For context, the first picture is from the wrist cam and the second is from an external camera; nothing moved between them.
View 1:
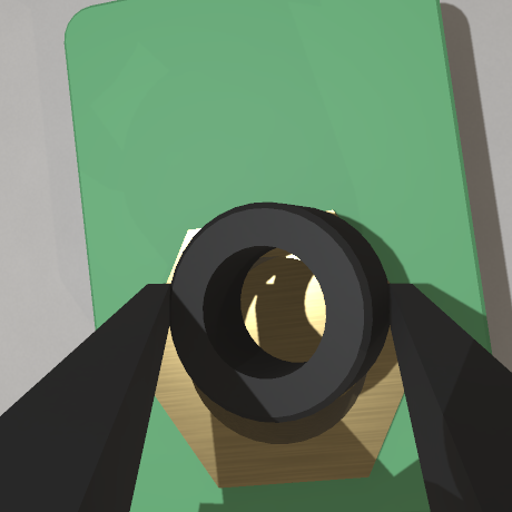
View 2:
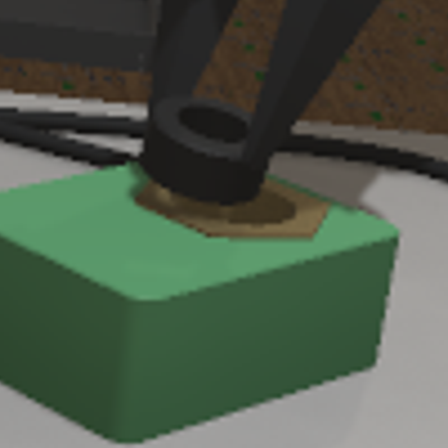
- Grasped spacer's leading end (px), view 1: (294, 303)
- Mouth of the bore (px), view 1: (275, 349)
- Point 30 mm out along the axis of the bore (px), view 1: (235, 383)
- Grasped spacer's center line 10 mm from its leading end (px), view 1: (272, 309)
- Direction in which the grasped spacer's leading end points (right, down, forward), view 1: [0.35, 0.04, 0.94]
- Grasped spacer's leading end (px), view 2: (200, 172)
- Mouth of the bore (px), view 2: (233, 202)
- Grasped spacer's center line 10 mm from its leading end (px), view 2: (210, 138)
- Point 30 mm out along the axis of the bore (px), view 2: (250, 90)
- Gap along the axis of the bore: 7.4 mm
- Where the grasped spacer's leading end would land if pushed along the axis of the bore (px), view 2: (196, 200)
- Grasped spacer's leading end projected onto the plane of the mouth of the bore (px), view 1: (300, 299)

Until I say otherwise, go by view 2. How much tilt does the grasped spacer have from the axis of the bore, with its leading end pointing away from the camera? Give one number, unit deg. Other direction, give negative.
7.4

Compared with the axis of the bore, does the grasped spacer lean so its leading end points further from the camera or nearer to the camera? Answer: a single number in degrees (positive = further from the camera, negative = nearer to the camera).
7.4

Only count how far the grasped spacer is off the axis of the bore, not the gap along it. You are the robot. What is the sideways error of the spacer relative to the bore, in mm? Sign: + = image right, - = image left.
-9.5 mm

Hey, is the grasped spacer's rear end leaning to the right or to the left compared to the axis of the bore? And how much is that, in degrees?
7.4° right

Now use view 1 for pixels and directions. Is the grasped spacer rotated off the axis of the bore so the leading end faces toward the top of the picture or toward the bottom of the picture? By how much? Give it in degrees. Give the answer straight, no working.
0.4° up
